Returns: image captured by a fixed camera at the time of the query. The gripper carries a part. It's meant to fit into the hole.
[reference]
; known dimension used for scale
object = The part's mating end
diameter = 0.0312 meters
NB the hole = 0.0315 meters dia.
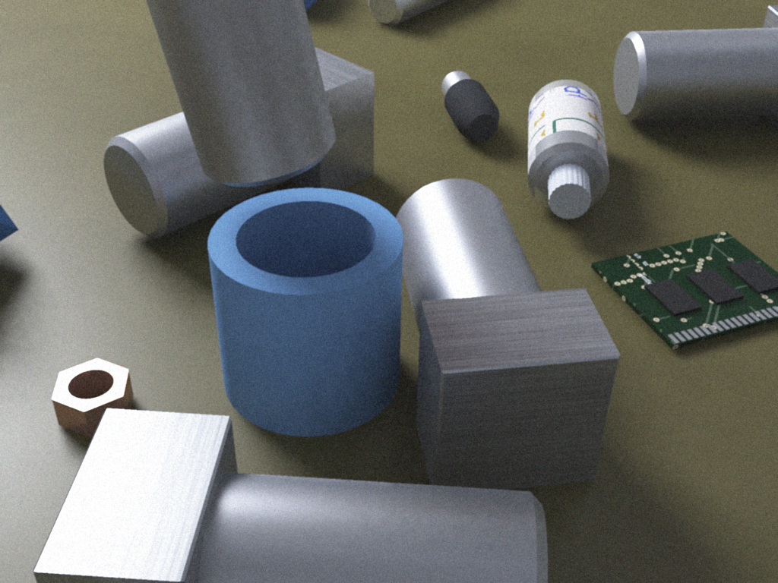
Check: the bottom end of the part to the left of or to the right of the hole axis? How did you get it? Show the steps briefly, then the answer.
Tip at (271,157), hole at (306,237)
Gap along the axis ≈ 13.2 mm
Pushed straight in, it lands at (274,207)
Its miss has a component of 30.0 px to the left
Scale that way ≈ 4.36 px/mm
Offset = 30.0 / 4.36 = 6.9 mm
=> left
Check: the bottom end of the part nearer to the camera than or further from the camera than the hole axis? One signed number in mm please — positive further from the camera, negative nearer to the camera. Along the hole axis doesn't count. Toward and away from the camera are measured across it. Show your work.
Tip at (271,157), hole at (306,237)
Gap along the axis ≈ 13.2 mm
Pushed straight in, it lands at (274,207)
Its miss has a component of 31.2 px further from the camera
Scale that way ≈ 2.31 px/mm
Offset = 31.2 / 2.31 = 13.5 mm
=> 13.5
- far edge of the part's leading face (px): (271,134)
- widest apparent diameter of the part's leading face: 119 px
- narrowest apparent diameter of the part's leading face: 48 px
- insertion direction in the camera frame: [-0.01, 0.81, 0.59]
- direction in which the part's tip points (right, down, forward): [0.19, 0.82, 0.54]
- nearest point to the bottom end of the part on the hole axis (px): (303,186)
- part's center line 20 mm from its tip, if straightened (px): (265,75)
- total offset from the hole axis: 15.2 mm
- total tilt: 12 deg
